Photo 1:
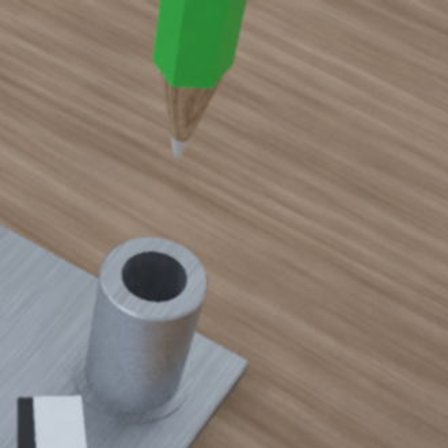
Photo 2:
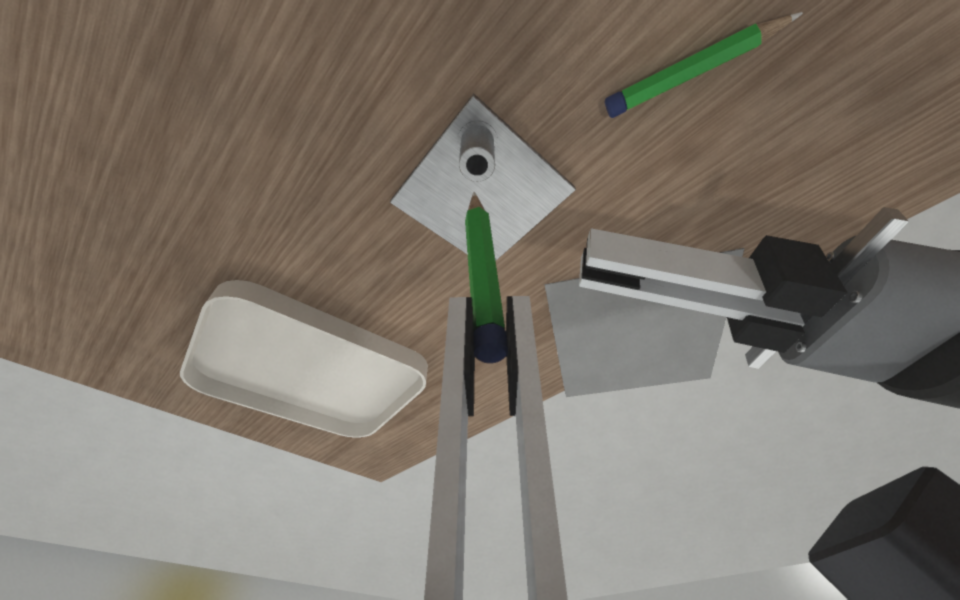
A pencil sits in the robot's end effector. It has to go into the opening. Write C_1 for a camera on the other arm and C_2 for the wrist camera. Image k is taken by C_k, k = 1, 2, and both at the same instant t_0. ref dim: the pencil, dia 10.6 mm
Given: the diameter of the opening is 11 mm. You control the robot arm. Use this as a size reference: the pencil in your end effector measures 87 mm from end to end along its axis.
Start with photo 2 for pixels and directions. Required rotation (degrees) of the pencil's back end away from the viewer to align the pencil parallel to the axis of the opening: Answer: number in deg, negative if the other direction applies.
-4
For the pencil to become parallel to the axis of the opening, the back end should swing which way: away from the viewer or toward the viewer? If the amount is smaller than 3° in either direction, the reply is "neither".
toward
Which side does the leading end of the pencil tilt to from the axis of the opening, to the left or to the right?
left
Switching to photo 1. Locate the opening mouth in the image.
(154, 276)
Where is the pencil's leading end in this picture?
(177, 154)
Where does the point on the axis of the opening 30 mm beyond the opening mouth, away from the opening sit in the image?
(184, 142)
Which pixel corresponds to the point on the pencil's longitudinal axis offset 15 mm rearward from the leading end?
(190, 79)
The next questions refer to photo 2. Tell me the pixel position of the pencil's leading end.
(474, 192)
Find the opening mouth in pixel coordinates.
(477, 165)
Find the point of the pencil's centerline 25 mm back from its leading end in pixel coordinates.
(477, 227)
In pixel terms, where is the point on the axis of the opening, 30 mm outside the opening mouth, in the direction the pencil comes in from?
(476, 196)
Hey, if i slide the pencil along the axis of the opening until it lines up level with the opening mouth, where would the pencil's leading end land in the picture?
(474, 165)
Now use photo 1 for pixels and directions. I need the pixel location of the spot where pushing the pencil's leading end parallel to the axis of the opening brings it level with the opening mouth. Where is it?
(151, 271)
